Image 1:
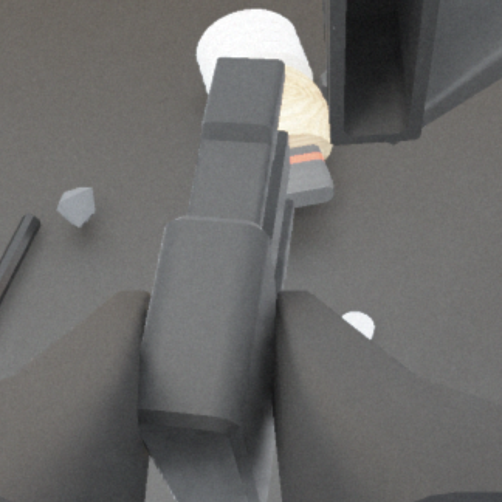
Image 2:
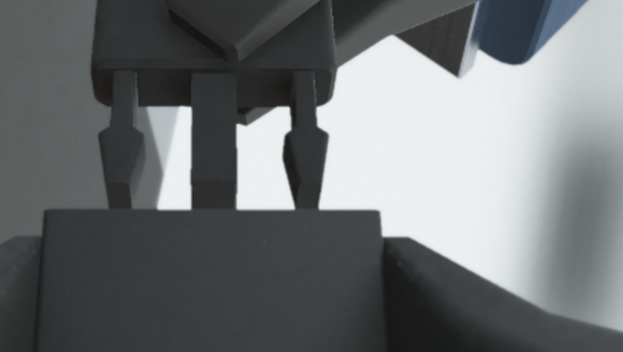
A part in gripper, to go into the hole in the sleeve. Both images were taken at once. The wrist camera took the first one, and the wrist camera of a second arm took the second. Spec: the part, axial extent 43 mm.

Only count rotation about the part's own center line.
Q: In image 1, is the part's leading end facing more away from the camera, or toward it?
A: Away

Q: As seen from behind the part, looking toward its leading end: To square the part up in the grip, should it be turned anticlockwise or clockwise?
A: Clockwise

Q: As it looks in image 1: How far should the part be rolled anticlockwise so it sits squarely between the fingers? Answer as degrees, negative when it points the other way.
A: -6
